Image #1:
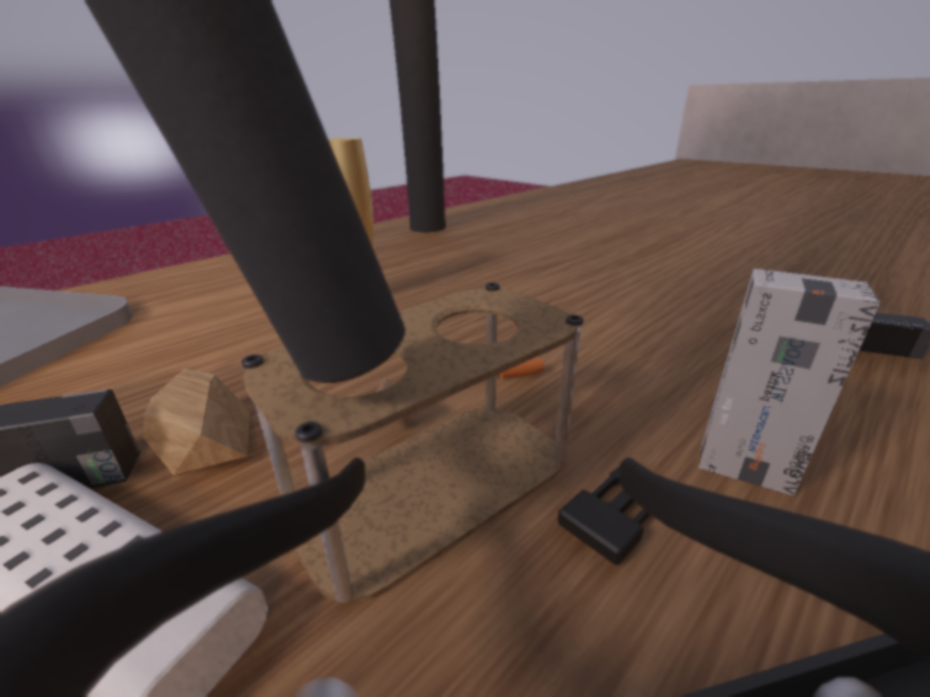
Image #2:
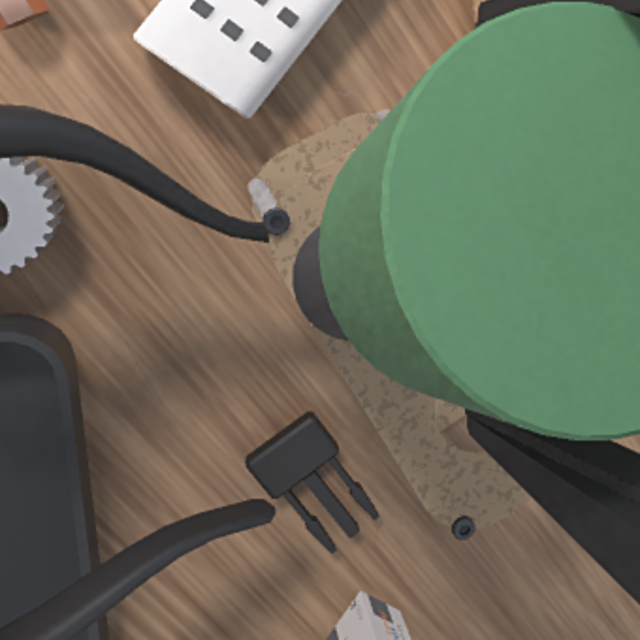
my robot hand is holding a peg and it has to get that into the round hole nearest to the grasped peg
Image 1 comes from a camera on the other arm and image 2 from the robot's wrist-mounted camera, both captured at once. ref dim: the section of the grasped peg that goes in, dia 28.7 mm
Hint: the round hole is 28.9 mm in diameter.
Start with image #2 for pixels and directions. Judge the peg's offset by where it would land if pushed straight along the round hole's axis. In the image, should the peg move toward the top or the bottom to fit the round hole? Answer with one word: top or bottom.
top
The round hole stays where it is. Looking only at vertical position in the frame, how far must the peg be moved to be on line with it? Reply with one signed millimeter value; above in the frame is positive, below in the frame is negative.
+0.8 mm
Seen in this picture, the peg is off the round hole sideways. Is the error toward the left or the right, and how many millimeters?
Toward the left, 14.3 mm
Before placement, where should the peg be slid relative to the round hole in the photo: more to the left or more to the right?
It should be slid more to the right.
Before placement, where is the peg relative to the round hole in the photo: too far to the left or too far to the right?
It's too far to the left.
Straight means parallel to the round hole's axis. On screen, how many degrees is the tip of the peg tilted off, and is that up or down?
16°, down
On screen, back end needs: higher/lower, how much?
Lower, 16°
